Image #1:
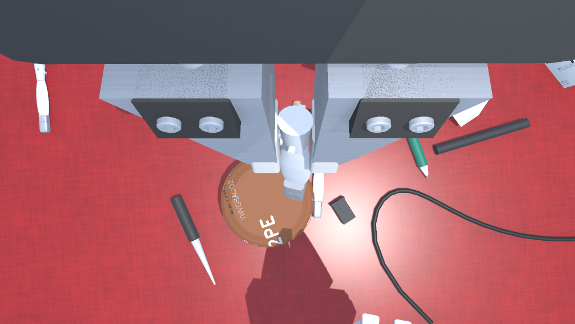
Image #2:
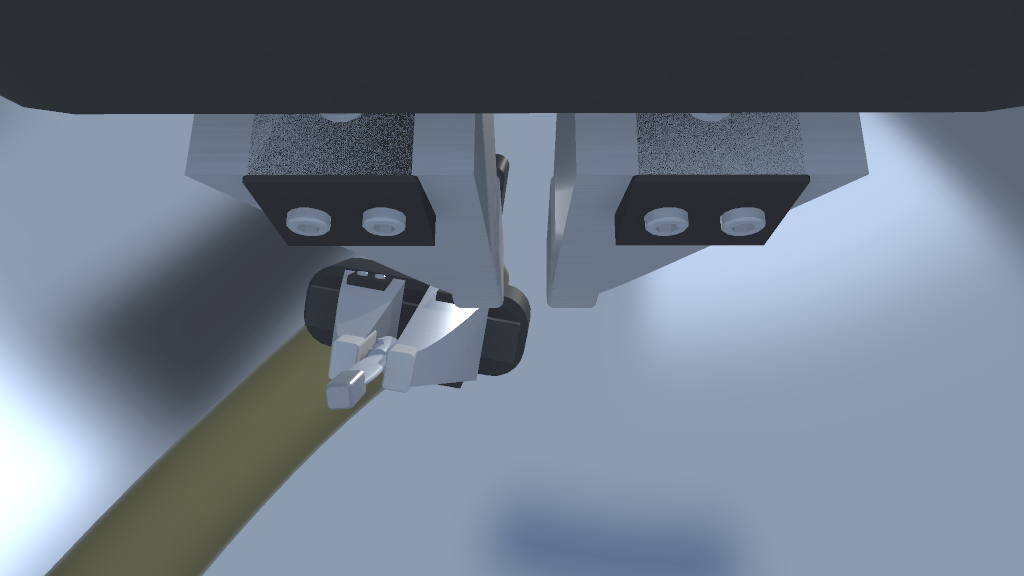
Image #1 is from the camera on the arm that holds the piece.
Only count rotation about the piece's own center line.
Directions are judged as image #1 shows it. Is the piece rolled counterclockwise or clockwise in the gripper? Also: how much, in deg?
14.2 degrees clockwise

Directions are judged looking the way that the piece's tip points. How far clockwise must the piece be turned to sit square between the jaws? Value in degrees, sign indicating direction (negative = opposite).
-14.2

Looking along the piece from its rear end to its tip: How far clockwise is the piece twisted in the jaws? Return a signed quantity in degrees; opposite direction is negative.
14.2
